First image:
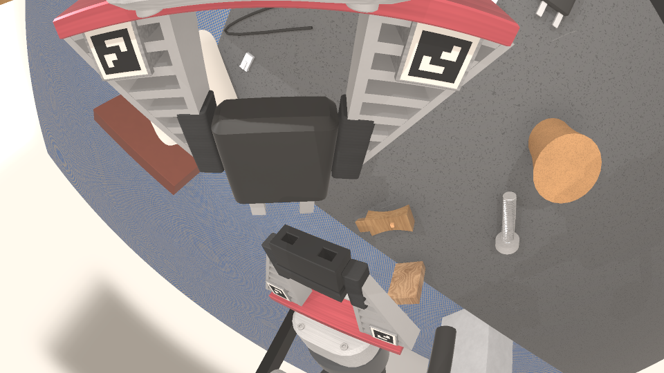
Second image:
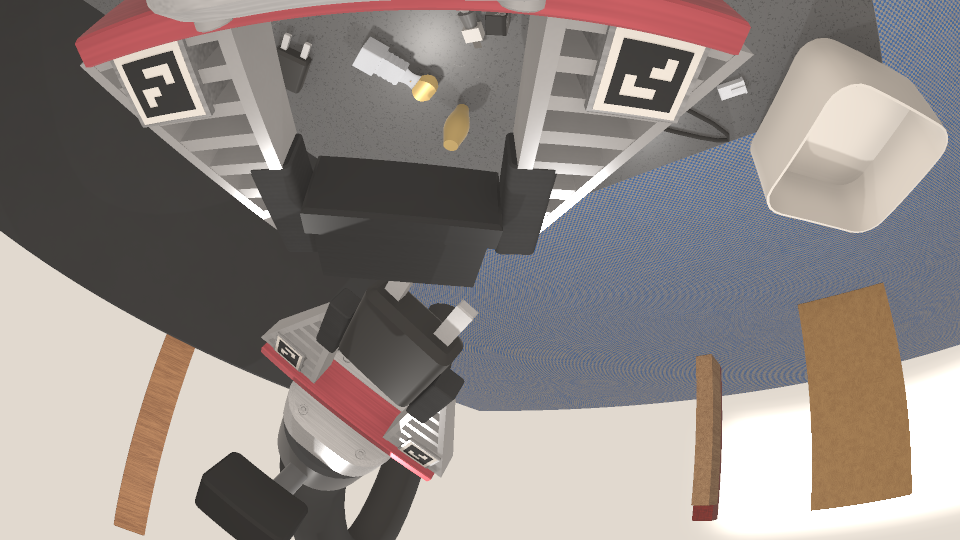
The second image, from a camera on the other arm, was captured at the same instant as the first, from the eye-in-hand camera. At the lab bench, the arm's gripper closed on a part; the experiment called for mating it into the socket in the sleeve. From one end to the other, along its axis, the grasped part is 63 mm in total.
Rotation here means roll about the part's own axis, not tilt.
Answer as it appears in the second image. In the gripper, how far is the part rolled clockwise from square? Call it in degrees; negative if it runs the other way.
5.8

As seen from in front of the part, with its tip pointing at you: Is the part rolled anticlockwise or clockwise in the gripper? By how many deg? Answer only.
Clockwise, 5.8°

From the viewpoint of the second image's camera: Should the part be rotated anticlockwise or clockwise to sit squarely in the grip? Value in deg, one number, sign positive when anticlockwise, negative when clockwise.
5.8

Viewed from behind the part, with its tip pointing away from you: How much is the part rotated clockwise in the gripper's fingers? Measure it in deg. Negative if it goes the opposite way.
-5.8
